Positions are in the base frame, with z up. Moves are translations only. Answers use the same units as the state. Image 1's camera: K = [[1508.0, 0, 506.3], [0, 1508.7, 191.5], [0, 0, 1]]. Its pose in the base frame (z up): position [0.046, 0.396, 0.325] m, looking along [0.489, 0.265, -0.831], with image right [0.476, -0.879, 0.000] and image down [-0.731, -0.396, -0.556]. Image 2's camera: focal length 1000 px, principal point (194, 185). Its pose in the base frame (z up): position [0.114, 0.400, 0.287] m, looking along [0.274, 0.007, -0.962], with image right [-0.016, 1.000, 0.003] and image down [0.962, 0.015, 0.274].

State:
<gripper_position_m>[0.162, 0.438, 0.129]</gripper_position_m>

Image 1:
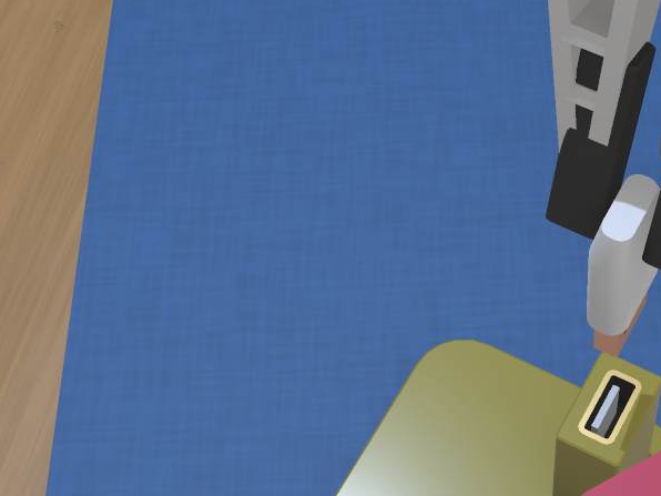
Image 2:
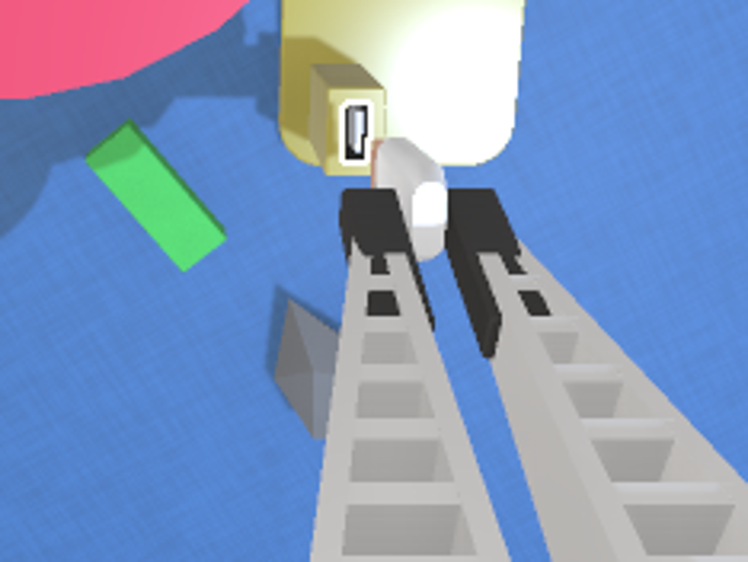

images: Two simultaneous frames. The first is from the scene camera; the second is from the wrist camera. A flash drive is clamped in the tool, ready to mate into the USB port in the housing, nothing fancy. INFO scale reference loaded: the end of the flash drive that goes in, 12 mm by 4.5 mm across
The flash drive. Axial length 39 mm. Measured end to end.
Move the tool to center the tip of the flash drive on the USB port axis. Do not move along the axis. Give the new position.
[0.162, 0.438, 0.129]
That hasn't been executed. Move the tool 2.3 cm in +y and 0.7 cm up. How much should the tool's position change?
[0.000, 0.023, 0.007]
